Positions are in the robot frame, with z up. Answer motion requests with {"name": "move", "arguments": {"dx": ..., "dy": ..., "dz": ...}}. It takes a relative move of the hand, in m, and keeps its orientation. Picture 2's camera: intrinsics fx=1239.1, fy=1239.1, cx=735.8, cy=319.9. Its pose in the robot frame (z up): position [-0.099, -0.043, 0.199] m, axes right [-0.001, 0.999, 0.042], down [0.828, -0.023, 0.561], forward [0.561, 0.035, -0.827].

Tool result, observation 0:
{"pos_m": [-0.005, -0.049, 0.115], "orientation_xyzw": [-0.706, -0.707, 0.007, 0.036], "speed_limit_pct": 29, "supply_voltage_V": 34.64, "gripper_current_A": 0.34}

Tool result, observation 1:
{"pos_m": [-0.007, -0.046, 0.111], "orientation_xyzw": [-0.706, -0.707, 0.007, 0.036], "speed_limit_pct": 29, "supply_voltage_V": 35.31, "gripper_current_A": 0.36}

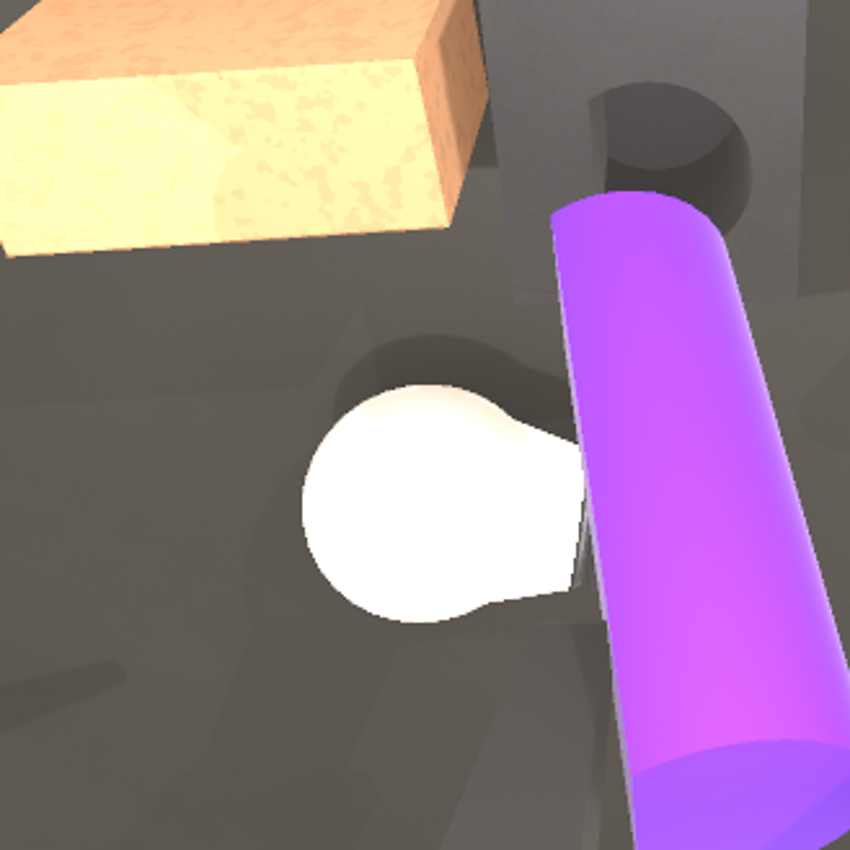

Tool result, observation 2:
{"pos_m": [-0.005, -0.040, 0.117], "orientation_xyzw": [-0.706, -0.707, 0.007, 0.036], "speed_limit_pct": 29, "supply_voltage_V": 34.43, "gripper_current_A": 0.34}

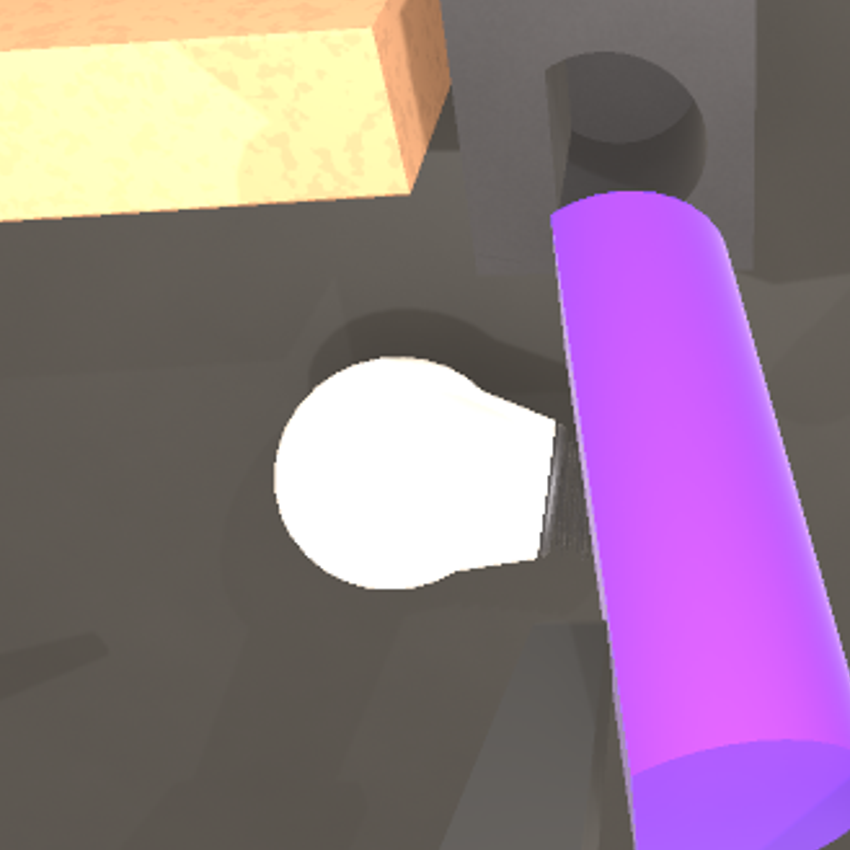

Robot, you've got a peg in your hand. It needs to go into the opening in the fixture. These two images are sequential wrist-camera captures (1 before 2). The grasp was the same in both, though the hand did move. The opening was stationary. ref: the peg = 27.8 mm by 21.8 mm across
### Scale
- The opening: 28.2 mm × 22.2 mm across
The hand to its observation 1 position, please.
{"name": "move", "arguments": {"dx": -0.002, "dy": -0.006, "dz": -0.006}}
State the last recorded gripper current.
0.34 A
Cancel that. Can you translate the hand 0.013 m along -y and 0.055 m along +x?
{"name": "move", "arguments": {"dx": 0.055, "dy": -0.013, "dz": 0.000}}
